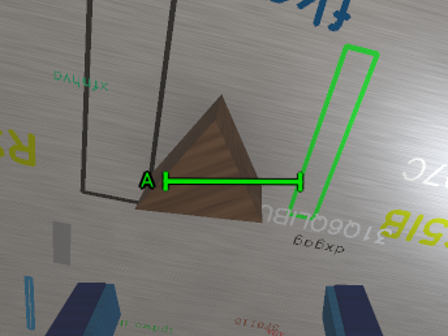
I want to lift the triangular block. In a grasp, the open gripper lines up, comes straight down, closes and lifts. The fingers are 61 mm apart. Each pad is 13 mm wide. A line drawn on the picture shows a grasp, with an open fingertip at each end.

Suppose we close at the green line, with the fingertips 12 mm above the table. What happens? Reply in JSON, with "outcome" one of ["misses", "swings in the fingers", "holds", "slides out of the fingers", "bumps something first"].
{"outcome": "bumps something first"}
